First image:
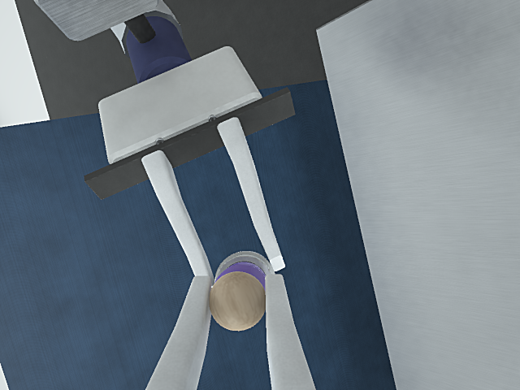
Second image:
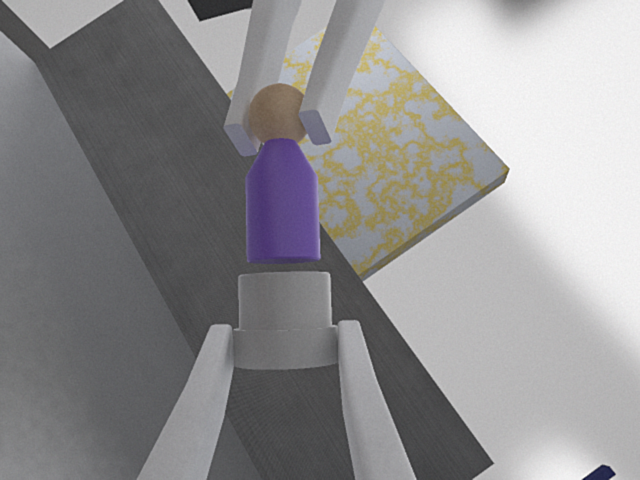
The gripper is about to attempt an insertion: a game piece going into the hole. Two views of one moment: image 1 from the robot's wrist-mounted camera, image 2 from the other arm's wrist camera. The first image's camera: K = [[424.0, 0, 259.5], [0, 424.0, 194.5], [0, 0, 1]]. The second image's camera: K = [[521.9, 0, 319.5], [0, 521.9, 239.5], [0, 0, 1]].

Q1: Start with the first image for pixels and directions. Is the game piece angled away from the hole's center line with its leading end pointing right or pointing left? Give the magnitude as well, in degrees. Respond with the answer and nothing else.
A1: 0 degrees
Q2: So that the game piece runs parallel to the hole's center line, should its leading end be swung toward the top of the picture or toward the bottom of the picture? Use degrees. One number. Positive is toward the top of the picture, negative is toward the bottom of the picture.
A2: 0
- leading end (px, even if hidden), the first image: [243, 286]
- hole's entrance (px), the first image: [243, 285]
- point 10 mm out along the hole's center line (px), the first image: [242, 288]
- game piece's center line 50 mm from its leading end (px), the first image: [236, 304]
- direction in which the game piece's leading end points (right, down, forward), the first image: [0.01, 0.11, 0.99]
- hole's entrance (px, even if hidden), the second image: [284, 274]
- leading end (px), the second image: [283, 261]
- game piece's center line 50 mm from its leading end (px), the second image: [279, 88]
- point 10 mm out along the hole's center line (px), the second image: [283, 238]
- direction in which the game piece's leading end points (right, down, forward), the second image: [0.03, 0.99, -0.11]
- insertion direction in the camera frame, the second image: [0.03, 0.99, -0.11]
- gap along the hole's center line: 3.6 mm
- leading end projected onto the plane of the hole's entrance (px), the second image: [284, 274]
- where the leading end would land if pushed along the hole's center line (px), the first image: [244, 285]
